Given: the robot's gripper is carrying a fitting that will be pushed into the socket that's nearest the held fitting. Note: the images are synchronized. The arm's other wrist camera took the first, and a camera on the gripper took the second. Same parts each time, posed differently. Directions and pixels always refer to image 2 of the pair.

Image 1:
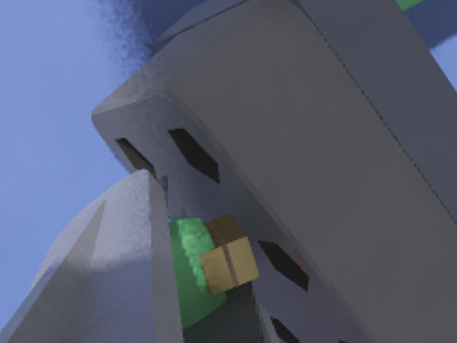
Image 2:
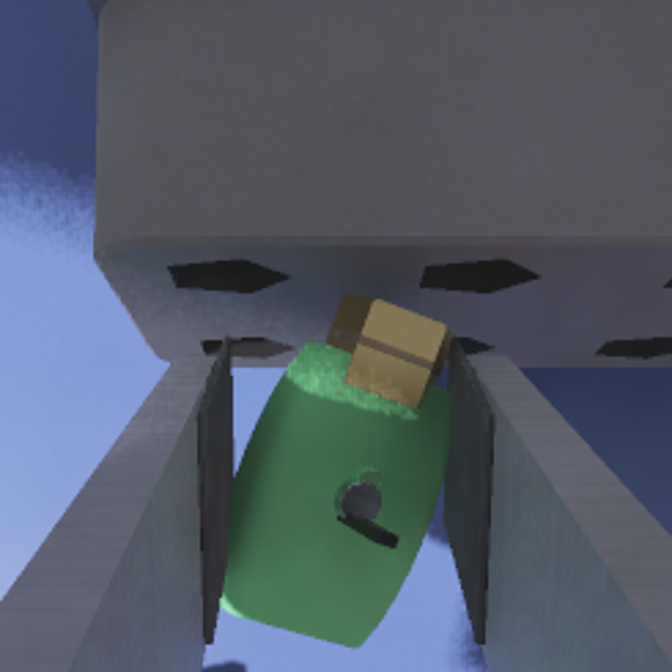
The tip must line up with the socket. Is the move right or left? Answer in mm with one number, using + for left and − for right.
-7.8

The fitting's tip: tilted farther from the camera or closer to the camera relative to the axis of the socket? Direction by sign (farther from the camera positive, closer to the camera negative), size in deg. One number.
-8

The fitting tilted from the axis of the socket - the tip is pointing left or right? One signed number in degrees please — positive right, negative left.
21

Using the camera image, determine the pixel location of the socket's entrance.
[476, 277]

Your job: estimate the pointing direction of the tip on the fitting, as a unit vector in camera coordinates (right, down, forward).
[0.35, -0.94, -0.05]

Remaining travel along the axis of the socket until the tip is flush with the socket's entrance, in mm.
3.8 mm

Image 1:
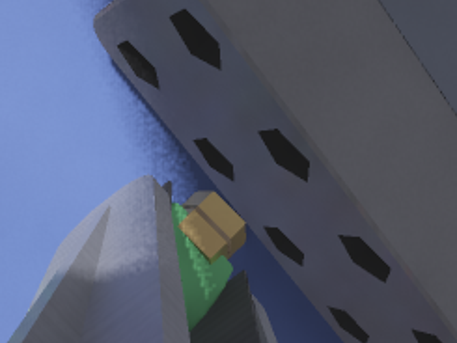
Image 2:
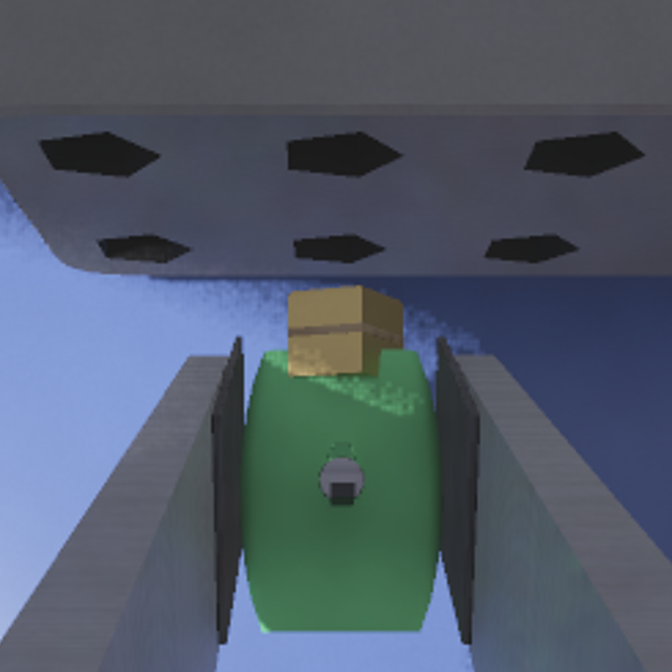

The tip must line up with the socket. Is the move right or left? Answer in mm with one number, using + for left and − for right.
0.0

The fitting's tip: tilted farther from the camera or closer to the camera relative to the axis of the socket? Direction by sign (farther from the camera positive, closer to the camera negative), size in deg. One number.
0

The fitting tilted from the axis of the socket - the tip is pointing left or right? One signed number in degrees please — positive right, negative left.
0

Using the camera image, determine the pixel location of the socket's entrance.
[340, 155]

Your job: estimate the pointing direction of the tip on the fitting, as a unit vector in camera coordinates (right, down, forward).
[0.00, -0.99, 0.13]

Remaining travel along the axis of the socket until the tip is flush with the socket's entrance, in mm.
16.4 mm

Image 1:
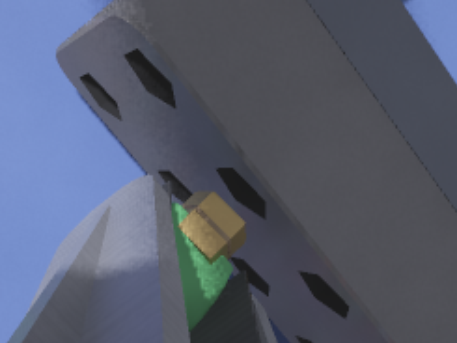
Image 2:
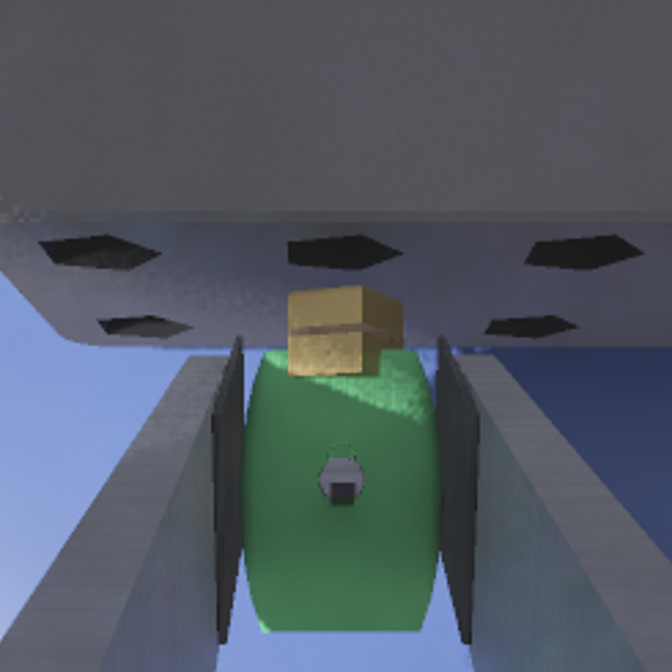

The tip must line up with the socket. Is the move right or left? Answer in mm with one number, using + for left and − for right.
0.0

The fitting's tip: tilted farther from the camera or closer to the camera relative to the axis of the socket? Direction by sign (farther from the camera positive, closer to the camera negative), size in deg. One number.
0

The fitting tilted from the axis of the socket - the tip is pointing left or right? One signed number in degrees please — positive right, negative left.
0

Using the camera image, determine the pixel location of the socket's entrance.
[340, 253]

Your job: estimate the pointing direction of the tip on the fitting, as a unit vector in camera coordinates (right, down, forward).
[0.00, -0.99, 0.13]

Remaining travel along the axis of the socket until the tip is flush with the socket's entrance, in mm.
5.8 mm

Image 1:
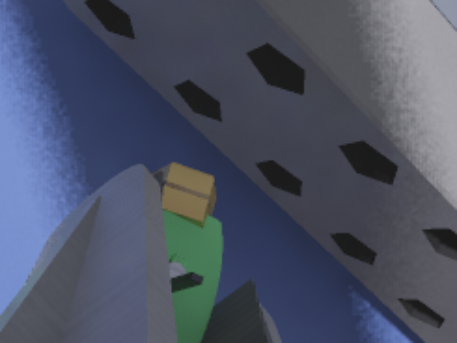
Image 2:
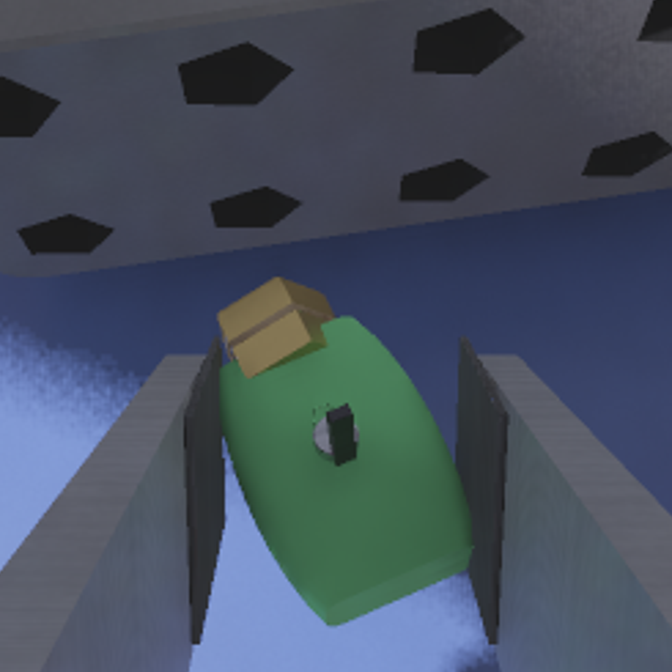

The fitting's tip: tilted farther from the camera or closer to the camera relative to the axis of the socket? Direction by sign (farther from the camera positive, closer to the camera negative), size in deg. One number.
12

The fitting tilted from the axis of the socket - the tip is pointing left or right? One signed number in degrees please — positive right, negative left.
-15

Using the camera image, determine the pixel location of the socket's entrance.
[232, 78]

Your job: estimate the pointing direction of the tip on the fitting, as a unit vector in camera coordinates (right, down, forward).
[-0.40, -0.82, 0.41]

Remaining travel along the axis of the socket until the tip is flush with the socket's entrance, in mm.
26.8 mm
